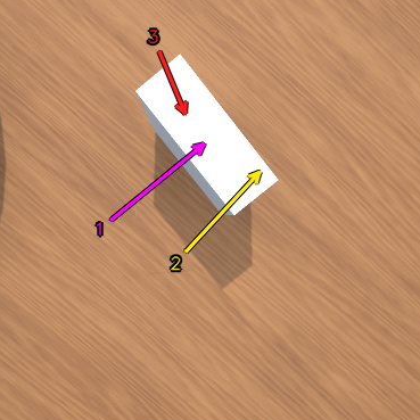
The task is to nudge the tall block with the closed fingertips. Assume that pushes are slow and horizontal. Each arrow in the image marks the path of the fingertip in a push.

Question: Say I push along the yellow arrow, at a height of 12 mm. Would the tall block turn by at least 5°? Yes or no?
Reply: Yes
